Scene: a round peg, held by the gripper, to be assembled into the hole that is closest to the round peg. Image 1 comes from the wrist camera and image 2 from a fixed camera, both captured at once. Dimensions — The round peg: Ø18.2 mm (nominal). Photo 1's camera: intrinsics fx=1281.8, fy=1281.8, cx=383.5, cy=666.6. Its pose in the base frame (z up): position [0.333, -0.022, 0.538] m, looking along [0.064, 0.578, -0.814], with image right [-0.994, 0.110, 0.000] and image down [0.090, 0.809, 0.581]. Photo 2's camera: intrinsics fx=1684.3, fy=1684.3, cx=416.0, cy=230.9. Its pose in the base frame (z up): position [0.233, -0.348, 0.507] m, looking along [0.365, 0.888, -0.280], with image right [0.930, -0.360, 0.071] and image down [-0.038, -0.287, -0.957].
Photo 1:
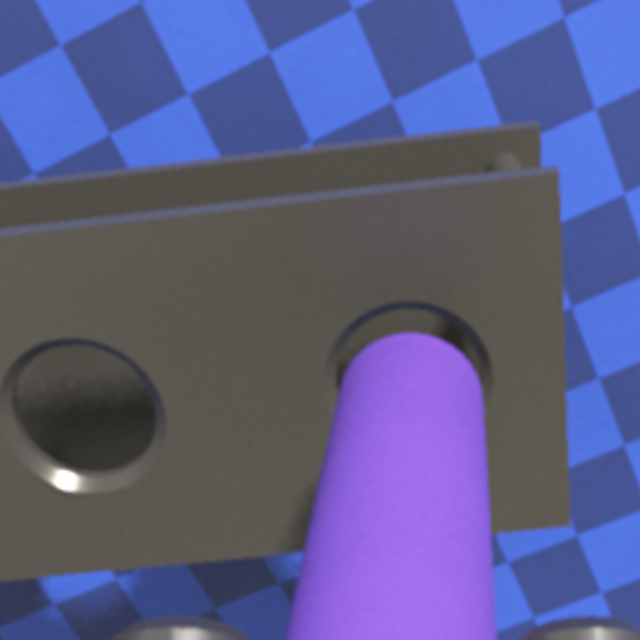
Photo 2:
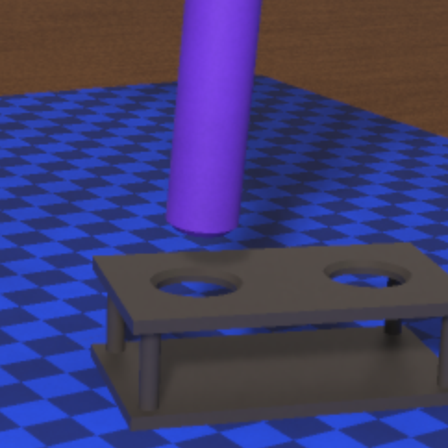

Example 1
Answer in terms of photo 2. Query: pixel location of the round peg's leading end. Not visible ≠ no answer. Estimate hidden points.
[201, 227]
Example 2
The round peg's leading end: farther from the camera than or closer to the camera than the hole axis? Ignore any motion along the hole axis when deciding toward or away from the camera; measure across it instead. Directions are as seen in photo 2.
Closer
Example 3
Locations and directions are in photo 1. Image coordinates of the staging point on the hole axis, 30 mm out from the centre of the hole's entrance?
[412, 484]
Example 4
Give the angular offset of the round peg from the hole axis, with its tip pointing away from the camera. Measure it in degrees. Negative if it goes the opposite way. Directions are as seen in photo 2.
+3.6
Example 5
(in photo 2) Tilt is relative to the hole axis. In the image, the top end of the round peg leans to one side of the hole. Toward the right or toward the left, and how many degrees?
Toward the right, 3.2°
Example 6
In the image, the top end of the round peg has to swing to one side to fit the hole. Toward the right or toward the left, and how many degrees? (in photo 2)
Toward the left, 3.2°
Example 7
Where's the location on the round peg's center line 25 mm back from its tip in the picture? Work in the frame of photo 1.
[404, 477]
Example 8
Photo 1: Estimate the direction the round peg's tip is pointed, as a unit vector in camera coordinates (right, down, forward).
[0.05, -0.52, 0.85]
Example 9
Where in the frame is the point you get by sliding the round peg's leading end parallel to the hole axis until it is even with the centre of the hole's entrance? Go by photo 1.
[408, 351]
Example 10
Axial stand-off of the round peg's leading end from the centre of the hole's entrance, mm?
15.9 mm
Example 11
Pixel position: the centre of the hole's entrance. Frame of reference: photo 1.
[408, 384]
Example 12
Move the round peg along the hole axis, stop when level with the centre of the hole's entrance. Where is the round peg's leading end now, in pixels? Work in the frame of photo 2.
[199, 287]
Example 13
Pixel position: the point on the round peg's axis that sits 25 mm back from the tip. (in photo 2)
[210, 131]
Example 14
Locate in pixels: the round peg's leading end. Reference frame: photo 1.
[410, 399]
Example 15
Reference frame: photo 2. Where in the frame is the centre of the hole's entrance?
[196, 281]
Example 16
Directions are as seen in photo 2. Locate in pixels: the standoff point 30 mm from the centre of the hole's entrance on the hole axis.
[200, 167]
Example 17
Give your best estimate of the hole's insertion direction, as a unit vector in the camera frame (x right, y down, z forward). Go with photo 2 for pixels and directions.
[-0.07, 0.96, 0.28]
